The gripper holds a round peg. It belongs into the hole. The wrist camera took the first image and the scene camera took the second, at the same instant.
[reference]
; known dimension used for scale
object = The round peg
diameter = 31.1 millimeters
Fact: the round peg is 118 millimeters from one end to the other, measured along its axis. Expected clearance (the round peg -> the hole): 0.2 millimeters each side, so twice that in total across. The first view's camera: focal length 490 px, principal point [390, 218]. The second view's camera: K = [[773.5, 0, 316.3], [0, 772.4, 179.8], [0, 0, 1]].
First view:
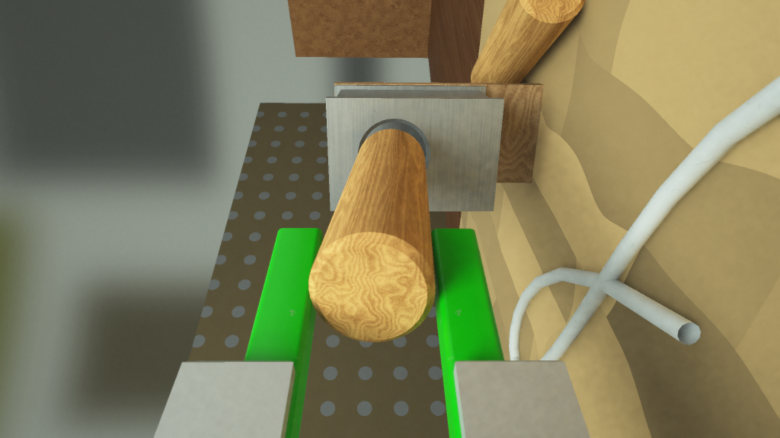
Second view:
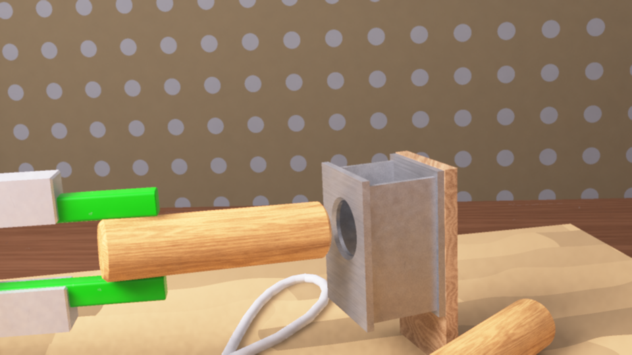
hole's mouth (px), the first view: [394, 154]
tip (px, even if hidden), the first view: [391, 161]
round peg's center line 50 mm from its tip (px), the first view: [385, 198]
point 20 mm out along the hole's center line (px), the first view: [395, 166]
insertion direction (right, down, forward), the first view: [-0.01, -0.38, 0.92]
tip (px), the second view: [322, 229]
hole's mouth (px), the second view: [343, 228]
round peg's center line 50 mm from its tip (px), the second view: [233, 238]
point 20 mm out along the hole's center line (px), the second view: [310, 233]
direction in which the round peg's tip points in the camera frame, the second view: [0.93, -0.07, 0.36]
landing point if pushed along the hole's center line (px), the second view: [343, 226]
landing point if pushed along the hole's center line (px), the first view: [391, 154]

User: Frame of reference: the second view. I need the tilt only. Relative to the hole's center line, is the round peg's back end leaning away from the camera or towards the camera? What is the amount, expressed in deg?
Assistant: towards, 1 degree

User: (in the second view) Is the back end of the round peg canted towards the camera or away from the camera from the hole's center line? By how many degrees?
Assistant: towards, 1 degree

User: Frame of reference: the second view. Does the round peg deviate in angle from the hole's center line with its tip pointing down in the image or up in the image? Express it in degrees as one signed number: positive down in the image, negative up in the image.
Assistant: 3

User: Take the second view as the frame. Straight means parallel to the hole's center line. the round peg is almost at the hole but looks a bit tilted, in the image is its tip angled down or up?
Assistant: its tip is angled down.

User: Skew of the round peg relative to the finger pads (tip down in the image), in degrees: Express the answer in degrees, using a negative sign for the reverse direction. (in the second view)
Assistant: 3

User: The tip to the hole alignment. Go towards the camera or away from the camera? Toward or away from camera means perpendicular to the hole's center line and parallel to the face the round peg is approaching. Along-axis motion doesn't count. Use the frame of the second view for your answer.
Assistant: away
